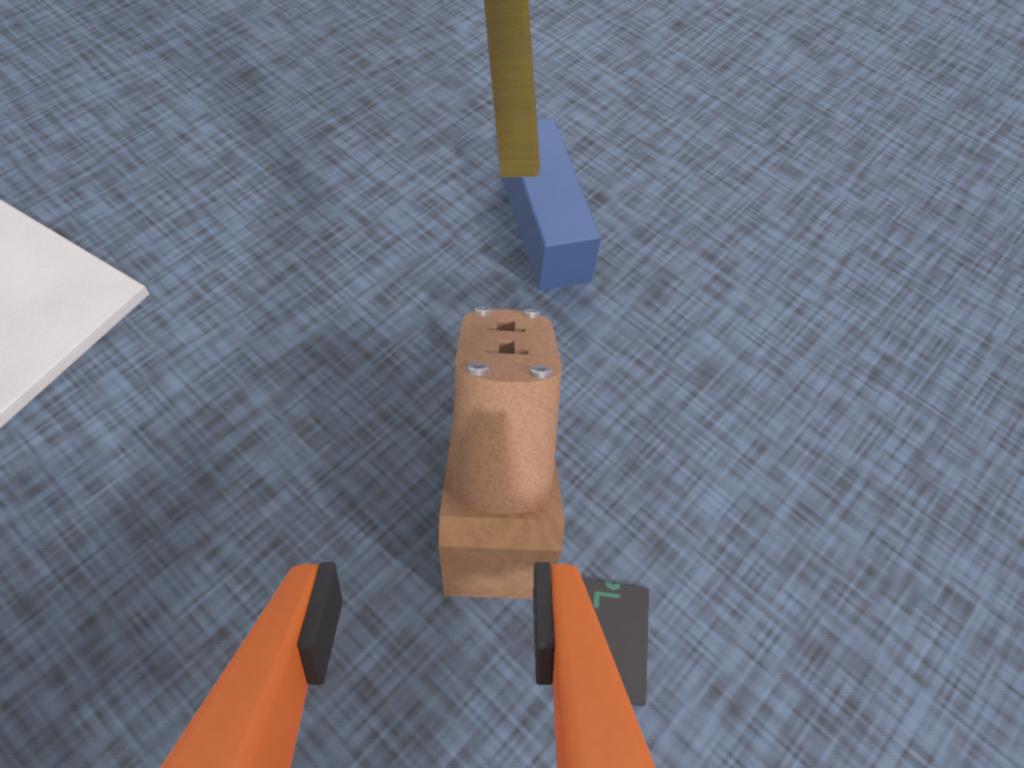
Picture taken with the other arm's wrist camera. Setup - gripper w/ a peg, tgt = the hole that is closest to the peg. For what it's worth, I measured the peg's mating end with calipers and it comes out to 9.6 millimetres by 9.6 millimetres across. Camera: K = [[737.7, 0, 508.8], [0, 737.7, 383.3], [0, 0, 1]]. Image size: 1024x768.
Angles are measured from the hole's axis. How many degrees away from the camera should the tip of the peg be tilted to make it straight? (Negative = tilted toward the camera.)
-6°
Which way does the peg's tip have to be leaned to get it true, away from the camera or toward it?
Toward
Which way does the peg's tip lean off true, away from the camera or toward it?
Away
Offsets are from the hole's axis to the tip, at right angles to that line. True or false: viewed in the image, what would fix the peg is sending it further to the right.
False
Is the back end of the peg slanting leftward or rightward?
It slants leftward.
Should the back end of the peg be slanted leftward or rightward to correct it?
It should be slanted rightward.
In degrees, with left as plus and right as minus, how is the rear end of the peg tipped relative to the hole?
+8°
